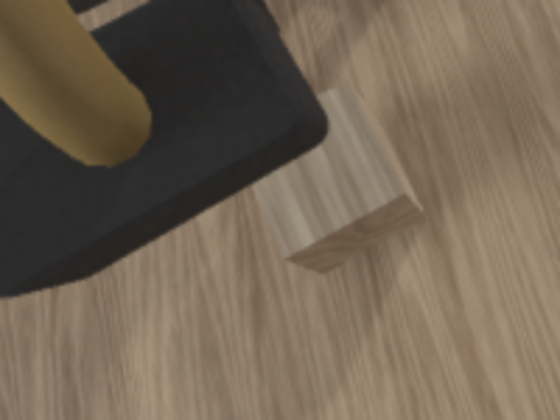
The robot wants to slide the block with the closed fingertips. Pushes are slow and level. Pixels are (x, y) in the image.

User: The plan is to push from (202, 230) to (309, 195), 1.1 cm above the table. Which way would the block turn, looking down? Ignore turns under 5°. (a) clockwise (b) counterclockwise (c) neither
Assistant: c
